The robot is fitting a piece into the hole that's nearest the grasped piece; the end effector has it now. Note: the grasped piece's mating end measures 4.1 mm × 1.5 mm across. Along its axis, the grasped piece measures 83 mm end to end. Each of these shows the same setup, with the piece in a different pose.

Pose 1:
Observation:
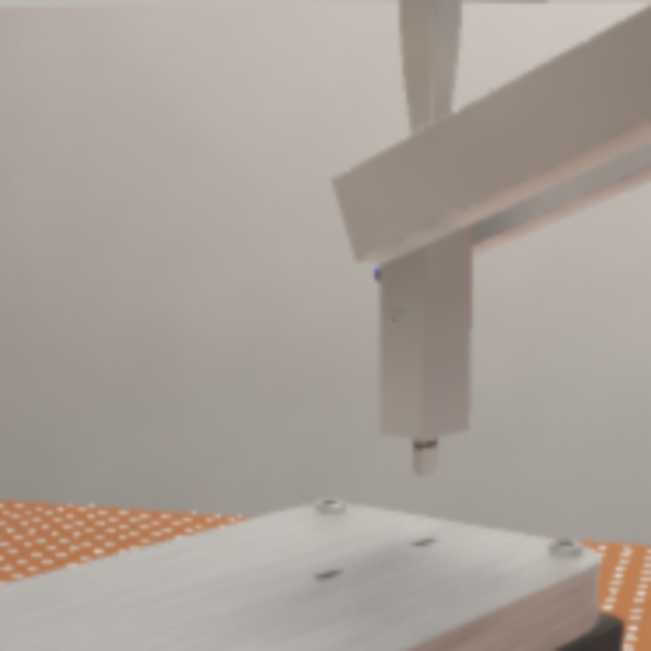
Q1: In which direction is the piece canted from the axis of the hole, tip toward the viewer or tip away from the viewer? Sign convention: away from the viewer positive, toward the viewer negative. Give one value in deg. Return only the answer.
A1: 0.0
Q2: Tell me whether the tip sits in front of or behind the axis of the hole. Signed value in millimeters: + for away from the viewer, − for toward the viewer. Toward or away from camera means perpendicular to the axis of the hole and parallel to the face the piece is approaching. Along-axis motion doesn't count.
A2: 0
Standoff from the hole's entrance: 9 mm

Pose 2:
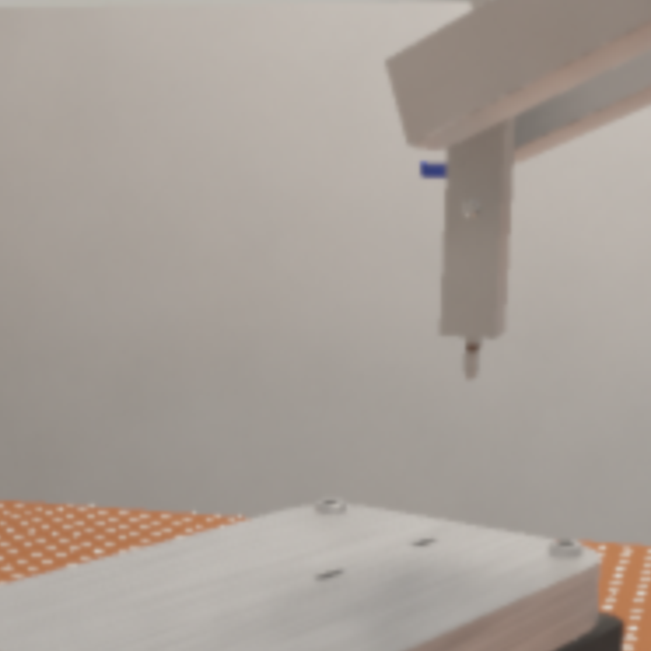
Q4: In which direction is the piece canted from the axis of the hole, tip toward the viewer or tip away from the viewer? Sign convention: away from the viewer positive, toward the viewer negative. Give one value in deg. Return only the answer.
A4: -0.3
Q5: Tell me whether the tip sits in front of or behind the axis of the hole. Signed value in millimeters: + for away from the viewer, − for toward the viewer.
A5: -3
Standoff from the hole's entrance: 22 mm

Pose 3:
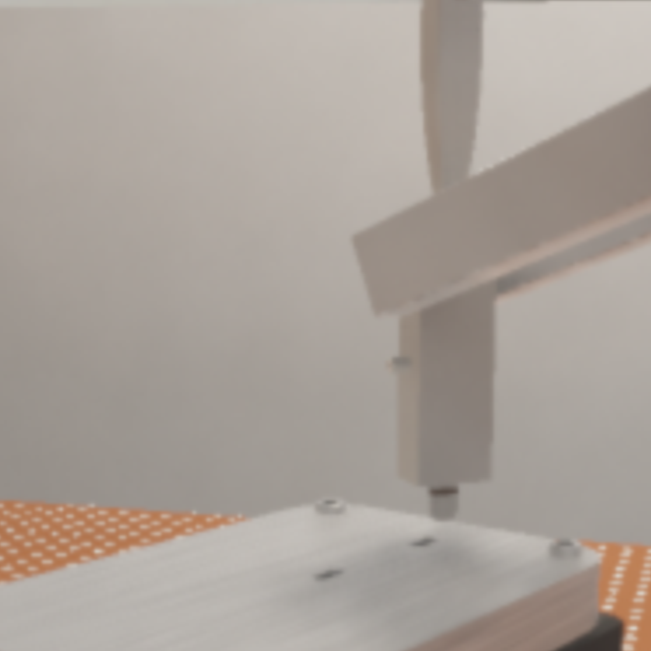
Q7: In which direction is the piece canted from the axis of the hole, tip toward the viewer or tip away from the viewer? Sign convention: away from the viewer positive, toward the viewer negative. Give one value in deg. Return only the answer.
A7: 0.0
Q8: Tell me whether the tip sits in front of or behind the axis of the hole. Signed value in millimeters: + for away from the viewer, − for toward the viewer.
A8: 2
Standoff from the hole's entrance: 2 mm
